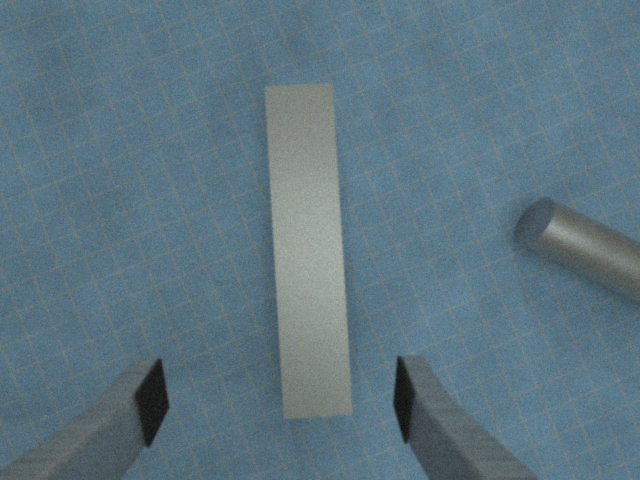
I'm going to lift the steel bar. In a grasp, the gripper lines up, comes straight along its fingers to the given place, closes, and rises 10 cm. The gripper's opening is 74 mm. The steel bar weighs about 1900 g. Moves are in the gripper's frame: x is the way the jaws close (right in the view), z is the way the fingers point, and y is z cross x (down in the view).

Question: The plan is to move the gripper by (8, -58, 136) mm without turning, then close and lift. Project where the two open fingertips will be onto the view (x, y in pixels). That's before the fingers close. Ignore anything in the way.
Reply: (251, 156) and (366, 157)

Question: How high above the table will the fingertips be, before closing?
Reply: 28 mm

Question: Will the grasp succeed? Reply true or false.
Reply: false
